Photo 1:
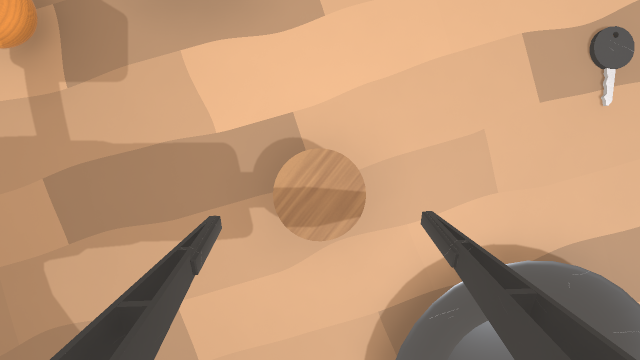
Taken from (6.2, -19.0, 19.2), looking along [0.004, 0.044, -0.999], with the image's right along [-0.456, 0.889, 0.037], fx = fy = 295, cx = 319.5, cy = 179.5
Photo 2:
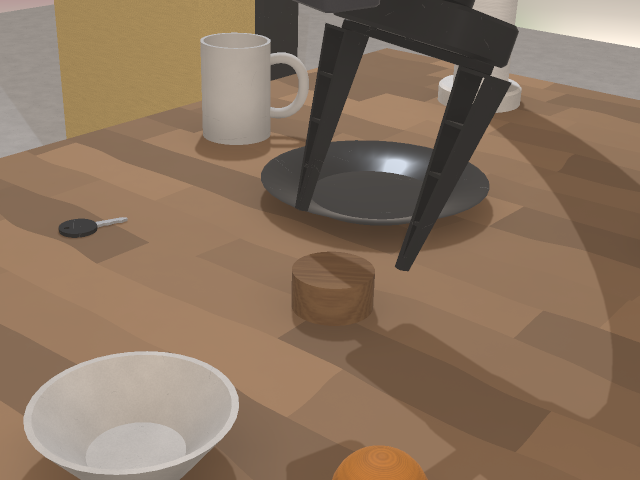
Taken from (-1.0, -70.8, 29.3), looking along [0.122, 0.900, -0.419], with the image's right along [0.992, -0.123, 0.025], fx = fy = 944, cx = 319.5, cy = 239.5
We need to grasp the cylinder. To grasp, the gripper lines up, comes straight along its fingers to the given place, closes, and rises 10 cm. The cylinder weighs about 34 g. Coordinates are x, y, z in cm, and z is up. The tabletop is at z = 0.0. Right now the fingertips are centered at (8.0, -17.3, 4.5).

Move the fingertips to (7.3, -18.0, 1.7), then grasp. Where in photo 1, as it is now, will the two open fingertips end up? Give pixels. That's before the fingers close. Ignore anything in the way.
(231, 198) and (399, 194)

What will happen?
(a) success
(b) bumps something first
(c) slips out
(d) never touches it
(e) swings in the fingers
a
